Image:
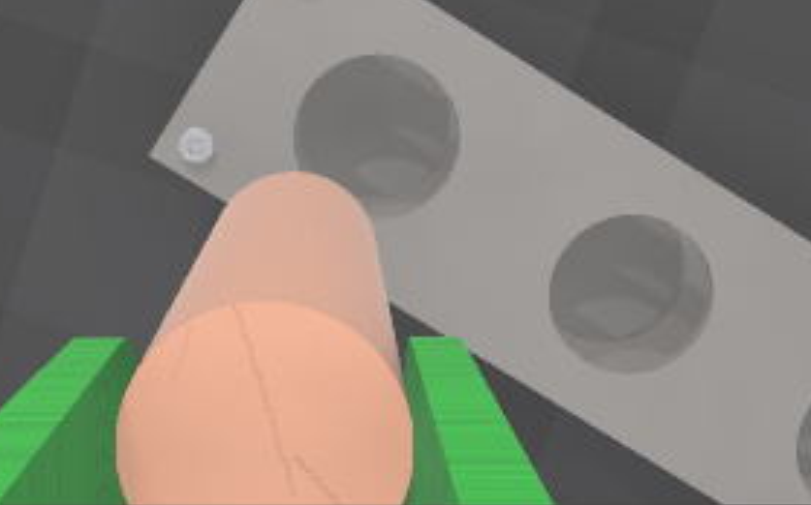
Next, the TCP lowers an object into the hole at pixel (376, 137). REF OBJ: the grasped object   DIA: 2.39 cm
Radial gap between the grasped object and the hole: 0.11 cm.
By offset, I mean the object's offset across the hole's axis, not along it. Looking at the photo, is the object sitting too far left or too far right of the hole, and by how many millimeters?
Too far left, 12.3 mm
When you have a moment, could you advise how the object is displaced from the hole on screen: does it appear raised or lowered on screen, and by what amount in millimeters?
Lowered, 14.6 mm
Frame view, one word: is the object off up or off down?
down
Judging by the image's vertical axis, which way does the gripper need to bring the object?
Up
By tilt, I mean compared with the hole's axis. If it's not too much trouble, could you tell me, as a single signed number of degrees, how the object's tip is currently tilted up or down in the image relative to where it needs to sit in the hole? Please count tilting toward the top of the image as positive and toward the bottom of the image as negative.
-2°
